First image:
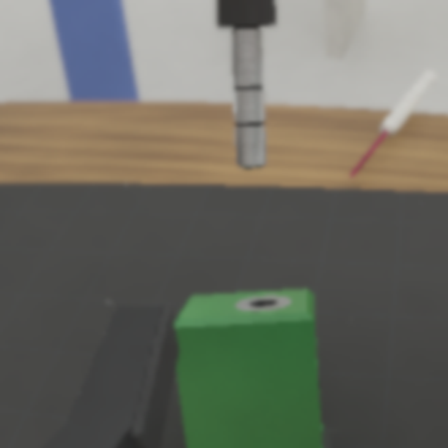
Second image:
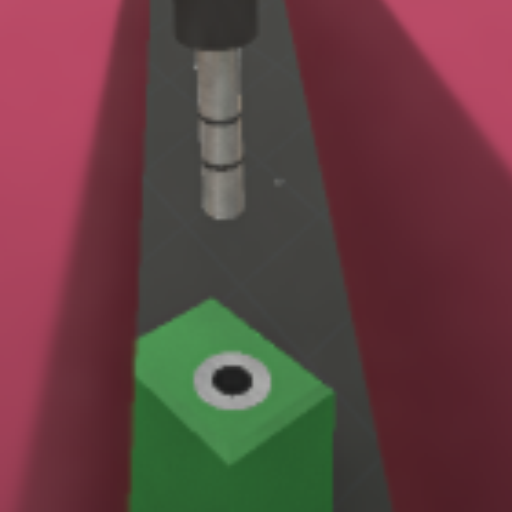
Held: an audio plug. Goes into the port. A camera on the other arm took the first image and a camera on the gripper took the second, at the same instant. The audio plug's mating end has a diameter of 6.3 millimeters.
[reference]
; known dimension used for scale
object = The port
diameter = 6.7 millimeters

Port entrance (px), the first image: [263, 303]
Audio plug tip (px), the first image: [251, 167]
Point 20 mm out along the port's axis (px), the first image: [256, 213]
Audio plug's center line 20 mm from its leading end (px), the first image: [248, 73]
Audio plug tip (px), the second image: [224, 211]
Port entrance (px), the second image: [232, 380]
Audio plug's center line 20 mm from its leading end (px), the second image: [219, 93]
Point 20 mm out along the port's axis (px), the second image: [231, 267]
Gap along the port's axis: 29.9 mm
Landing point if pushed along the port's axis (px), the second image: [226, 382]
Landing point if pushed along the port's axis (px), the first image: [261, 304]
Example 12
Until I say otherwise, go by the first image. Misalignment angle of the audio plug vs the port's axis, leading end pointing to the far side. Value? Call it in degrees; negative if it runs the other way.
4
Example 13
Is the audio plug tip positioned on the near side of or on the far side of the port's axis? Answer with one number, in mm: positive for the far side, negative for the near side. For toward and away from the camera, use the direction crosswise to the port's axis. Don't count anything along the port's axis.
-1.0
